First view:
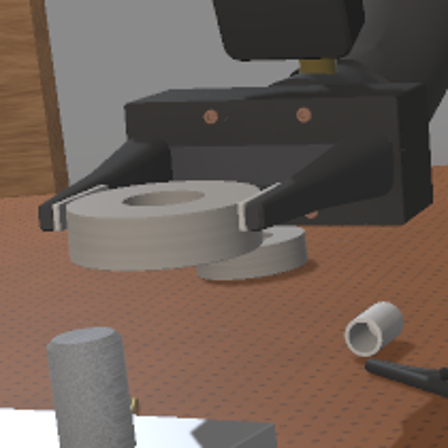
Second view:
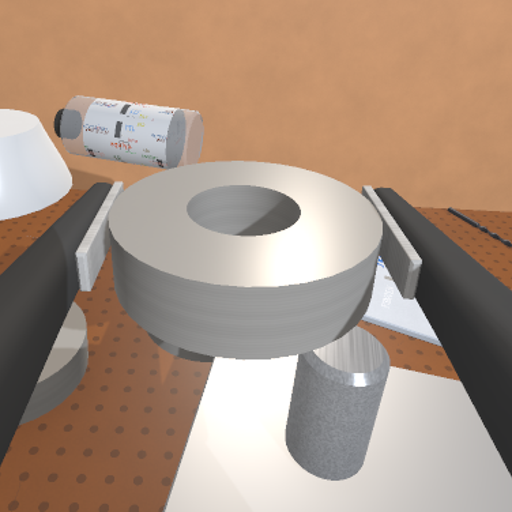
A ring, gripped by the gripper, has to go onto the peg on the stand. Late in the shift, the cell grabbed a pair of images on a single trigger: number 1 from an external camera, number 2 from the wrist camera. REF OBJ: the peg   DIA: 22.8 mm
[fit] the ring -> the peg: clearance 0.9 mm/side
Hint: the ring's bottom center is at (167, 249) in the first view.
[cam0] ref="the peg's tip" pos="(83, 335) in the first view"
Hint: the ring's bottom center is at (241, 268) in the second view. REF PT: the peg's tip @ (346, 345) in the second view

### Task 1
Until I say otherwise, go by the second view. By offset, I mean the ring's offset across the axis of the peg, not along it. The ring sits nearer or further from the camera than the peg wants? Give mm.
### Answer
Nearer, 11.1 mm.

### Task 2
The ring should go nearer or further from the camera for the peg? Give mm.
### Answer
Further, 11.1 mm.

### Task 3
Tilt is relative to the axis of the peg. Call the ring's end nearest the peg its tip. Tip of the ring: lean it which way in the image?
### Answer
Left

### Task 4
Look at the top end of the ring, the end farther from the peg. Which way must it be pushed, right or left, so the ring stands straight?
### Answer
Right

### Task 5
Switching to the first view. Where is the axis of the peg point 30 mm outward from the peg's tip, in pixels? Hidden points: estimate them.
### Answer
(70, 239)

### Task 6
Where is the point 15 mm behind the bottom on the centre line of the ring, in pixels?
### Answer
(163, 200)

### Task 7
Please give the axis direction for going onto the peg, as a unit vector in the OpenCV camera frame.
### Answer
[0.11, 0.99, 0.10]

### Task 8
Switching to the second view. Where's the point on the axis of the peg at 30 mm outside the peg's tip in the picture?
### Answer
(368, 245)

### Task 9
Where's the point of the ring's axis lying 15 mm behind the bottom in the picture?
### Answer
(243, 210)

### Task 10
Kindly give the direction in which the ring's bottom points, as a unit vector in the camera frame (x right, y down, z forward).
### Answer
[-0.01, 0.92, 0.40]

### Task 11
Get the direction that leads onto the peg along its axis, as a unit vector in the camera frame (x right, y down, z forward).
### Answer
[-0.06, 0.91, 0.40]

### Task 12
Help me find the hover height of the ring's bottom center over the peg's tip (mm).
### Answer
24.3 mm

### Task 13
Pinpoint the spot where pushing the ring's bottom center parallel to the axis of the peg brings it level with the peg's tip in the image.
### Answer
(232, 350)

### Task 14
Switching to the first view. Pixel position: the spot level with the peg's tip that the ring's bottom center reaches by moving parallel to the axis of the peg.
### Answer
(178, 327)

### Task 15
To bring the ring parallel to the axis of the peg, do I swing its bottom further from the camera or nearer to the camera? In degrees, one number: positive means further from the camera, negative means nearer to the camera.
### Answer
-1

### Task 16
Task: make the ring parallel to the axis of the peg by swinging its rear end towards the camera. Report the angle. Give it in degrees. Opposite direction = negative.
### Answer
-1
